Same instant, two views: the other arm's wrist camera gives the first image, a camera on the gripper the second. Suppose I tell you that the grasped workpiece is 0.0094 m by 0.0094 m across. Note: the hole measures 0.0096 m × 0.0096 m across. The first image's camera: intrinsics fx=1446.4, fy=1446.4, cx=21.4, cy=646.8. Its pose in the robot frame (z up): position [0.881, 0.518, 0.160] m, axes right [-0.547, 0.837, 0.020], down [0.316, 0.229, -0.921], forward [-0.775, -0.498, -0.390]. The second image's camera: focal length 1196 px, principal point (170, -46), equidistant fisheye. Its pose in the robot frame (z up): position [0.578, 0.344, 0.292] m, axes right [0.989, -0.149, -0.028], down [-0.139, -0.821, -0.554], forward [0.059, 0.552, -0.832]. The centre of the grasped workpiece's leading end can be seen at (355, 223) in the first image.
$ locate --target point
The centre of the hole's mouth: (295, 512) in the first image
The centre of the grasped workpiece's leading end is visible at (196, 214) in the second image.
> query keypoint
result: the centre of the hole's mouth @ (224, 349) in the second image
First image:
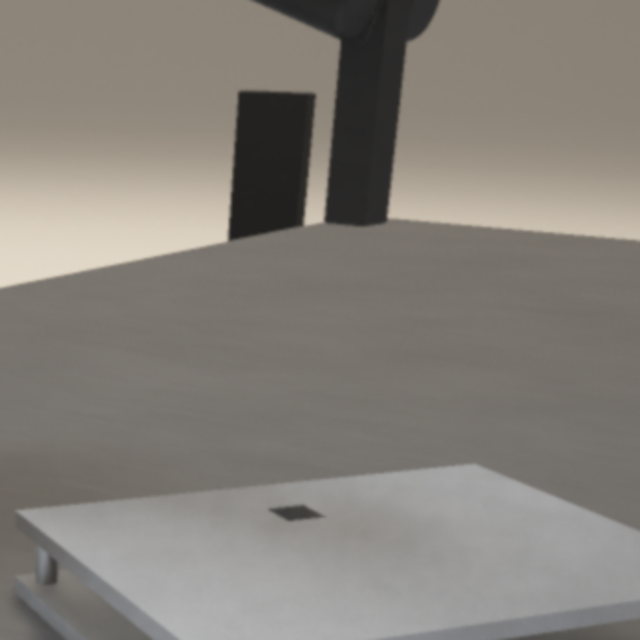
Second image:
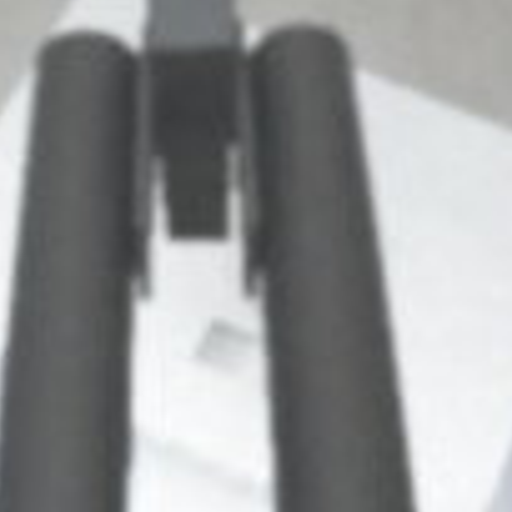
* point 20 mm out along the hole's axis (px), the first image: (304, 423)
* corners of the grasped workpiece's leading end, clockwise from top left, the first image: (326, 223), (347, 220), (383, 224), (363, 227)
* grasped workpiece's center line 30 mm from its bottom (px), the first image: (371, 65)
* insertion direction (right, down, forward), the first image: [-0.02, 0.92, 0.39]
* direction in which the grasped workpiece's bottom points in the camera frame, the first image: [-0.02, 0.92, 0.39]
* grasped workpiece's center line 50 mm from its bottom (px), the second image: (192, 52)
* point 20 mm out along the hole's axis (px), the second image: (225, 320)
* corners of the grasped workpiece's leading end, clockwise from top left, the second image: (168, 188), (224, 187), (226, 240), (168, 241)
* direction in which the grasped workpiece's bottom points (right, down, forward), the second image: [0.03, 0.55, 0.83]
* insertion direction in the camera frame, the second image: [0.03, 0.55, 0.83]
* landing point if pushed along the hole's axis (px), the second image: (199, 327)
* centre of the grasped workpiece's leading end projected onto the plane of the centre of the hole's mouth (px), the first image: (324, 512)

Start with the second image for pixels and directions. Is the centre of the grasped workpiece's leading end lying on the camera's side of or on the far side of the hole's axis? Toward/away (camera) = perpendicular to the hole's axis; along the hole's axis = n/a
far side

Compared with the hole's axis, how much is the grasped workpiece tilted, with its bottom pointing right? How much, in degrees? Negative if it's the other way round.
0.0

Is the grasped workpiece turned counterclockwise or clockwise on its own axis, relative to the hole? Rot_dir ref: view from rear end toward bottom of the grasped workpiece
counterclockwise

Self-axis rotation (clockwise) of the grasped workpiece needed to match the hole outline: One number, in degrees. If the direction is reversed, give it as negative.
27.1

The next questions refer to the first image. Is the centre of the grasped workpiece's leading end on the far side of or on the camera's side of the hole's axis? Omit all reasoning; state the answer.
far side

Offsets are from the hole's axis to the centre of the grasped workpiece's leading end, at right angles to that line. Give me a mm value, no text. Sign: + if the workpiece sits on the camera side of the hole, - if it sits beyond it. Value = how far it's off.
-2
